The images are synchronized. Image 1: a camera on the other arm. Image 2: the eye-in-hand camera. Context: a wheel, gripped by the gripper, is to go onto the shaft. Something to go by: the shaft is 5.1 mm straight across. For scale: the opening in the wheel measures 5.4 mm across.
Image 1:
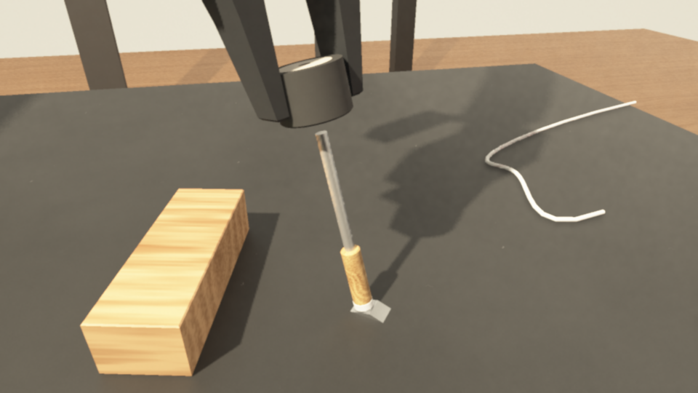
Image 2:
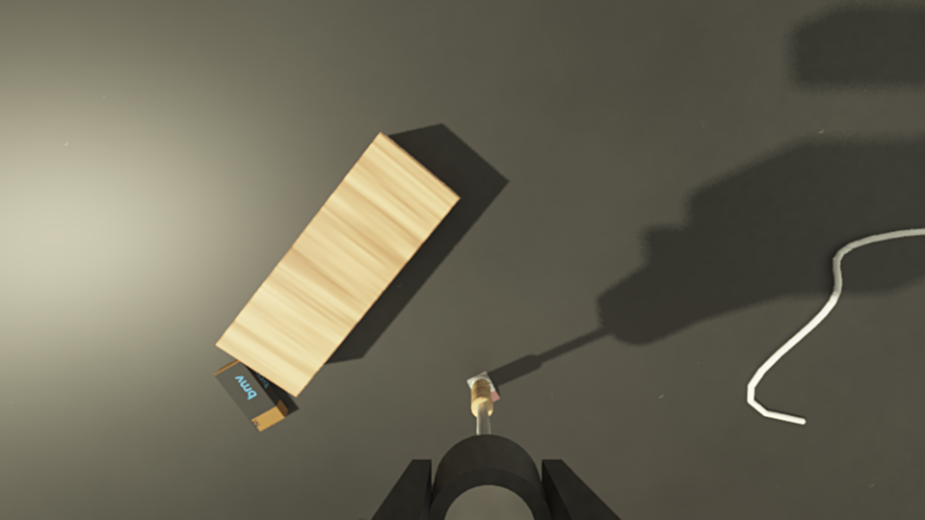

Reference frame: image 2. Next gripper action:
It's lined up and straight, so push it straight on.
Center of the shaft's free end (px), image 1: (321, 132)
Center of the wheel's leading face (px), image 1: (317, 115)
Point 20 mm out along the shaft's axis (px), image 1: (309, 85)
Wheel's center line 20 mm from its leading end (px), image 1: (304, 67)
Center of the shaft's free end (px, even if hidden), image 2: (486, 473)
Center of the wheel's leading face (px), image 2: (487, 485)
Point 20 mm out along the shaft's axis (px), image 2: (488, 510)
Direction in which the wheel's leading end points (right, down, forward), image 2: [0.03, -0.02, 1.00]
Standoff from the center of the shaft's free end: 7.3 mm
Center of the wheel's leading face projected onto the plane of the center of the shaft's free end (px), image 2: (486, 473)
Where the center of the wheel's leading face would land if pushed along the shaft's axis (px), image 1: (321, 132)
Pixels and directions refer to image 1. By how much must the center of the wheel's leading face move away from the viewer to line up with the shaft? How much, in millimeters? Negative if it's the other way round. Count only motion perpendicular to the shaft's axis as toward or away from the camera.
0.1
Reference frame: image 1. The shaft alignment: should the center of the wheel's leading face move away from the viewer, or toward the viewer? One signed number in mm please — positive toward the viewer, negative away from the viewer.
-0.1
